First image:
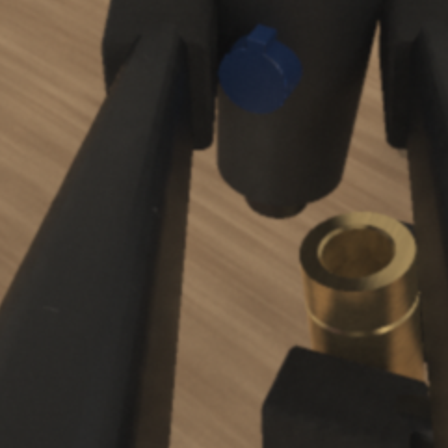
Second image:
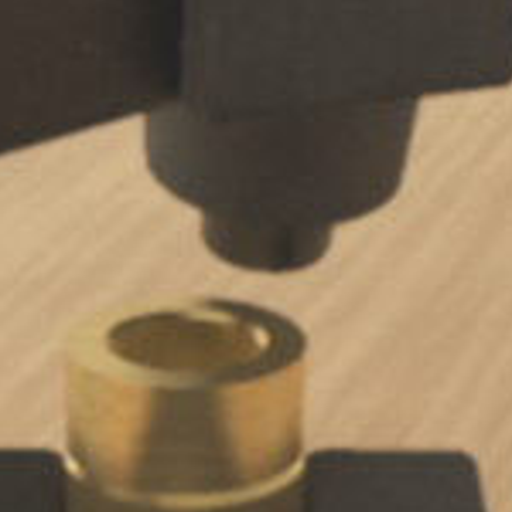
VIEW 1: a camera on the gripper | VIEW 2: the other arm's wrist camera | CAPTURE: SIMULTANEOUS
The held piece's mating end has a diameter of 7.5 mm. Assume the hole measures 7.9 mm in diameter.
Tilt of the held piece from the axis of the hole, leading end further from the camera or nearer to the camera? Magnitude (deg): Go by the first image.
0.8° further
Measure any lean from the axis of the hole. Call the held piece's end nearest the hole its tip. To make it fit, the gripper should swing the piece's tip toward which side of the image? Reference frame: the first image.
Right
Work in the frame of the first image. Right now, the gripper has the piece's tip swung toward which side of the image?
Left
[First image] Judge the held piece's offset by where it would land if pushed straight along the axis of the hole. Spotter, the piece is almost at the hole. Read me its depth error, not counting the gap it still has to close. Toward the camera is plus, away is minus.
-8.7 mm
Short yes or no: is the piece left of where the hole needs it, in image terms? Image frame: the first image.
Yes
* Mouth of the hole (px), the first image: (356, 250)
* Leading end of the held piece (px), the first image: (276, 198)
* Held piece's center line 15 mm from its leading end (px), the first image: (288, 92)
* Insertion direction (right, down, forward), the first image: [0.11, 0.82, 0.56]
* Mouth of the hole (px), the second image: (185, 339)
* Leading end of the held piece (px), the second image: (264, 240)
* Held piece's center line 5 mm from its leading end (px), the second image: (273, 162)
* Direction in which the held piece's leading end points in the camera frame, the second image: [-0.07, 0.77, 0.63]
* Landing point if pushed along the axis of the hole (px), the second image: (264, 265)
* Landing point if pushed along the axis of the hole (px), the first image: (277, 208)
